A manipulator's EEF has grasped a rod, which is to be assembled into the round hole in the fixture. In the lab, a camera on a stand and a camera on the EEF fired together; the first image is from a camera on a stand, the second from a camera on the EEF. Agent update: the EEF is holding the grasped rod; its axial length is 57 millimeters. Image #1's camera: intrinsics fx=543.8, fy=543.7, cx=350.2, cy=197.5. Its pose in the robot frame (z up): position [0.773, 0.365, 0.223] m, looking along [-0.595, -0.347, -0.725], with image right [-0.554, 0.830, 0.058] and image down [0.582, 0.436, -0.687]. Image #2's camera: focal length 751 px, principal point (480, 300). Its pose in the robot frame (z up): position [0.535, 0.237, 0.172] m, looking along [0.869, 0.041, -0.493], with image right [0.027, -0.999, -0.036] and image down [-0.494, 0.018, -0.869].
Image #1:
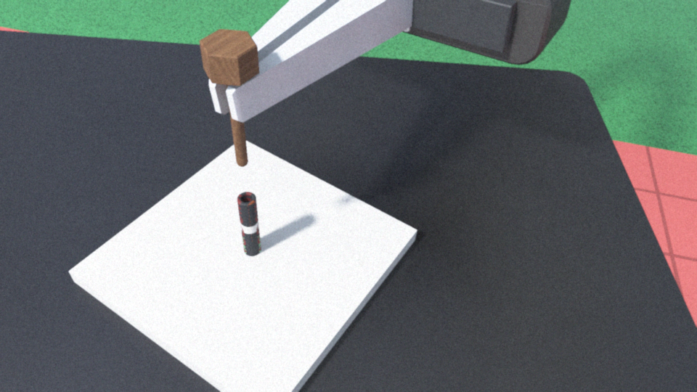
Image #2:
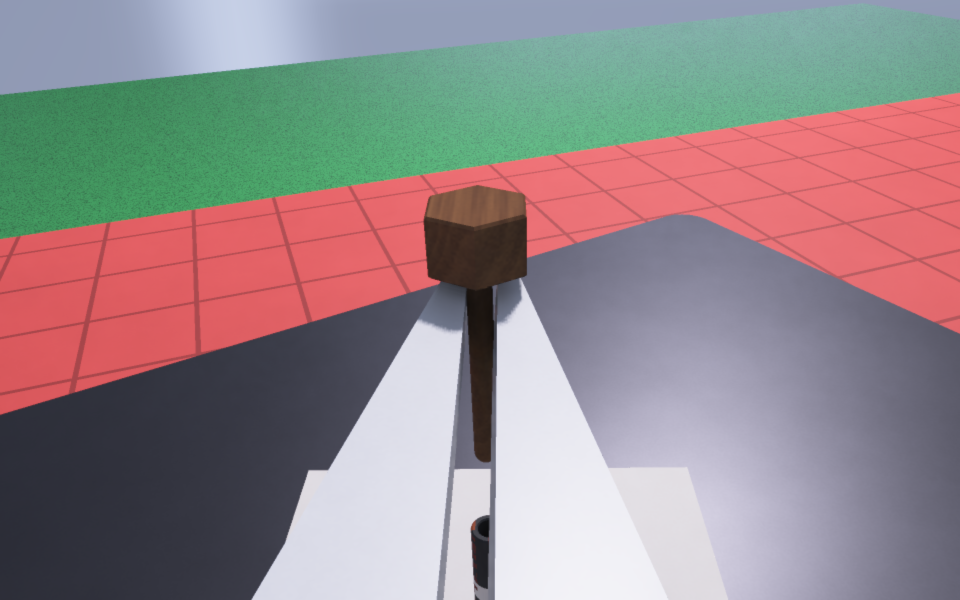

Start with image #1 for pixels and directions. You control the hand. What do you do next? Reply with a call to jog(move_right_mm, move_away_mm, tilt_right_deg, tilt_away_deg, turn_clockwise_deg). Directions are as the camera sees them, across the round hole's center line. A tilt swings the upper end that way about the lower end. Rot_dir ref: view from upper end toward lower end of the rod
jog(0.0, 0.1, 0, 0, 0)
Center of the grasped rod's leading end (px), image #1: (242, 165)
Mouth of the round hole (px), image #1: (246, 197)
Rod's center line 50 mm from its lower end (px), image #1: (230, 60)
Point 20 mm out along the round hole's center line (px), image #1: (242, 164)
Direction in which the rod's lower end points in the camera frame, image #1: [-0.06, 0.69, 0.72]
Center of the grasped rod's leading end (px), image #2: (486, 459)
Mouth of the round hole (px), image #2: (489, 527)
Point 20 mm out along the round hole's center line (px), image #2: (486, 458)
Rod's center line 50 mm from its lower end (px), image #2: (477, 243)
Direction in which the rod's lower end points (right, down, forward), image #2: [0.04, 0.87, 0.49]
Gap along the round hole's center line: 19.8 mm
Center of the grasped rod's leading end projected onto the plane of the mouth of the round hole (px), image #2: (489, 527)
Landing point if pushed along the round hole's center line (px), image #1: (246, 197)
